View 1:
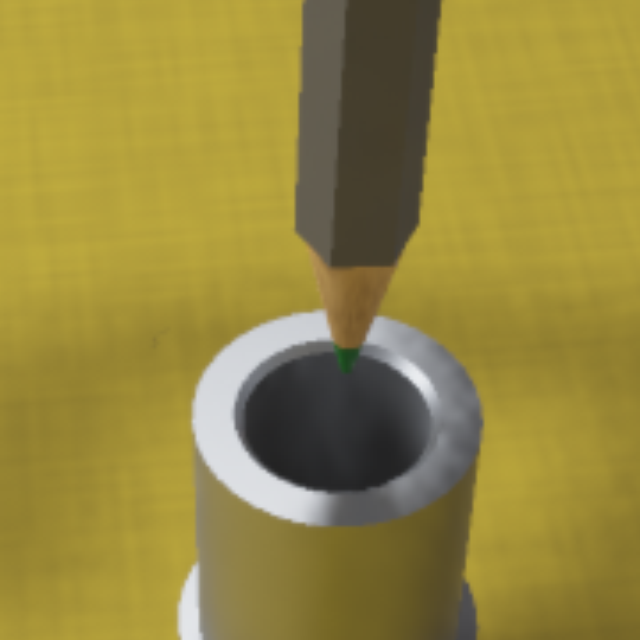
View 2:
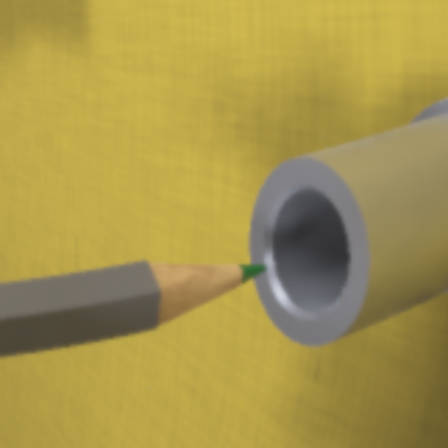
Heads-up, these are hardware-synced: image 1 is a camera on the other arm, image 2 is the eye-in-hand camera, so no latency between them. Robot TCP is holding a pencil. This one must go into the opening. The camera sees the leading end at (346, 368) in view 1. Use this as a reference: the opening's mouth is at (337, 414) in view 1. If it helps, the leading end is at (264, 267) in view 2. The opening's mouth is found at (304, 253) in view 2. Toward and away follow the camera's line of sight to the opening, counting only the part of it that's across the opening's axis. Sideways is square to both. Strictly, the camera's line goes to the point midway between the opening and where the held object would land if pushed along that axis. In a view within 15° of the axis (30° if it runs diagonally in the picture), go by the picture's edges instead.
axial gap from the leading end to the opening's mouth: 6.4 mm
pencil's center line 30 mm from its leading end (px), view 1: (364, 116)
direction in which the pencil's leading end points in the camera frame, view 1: [0.00, 0.62, 0.79]
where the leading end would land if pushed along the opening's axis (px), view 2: (302, 256)
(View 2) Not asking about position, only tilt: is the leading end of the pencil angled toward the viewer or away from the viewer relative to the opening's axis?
toward
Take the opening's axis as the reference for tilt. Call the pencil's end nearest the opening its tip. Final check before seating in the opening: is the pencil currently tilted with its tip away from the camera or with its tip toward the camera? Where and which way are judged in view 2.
It is tilted with its tip 2° toward the camera.
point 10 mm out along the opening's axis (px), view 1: (341, 337)
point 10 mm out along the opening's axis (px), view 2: (244, 271)
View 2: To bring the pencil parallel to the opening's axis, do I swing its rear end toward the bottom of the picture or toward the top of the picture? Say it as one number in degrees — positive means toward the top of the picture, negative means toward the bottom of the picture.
-1
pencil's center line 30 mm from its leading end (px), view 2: (49, 314)
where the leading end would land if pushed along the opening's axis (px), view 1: (344, 416)
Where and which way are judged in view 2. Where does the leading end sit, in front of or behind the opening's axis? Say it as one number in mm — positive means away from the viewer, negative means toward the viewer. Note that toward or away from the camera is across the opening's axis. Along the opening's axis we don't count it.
0.6
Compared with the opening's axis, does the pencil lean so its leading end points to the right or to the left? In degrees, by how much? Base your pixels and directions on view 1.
left, 1 degree
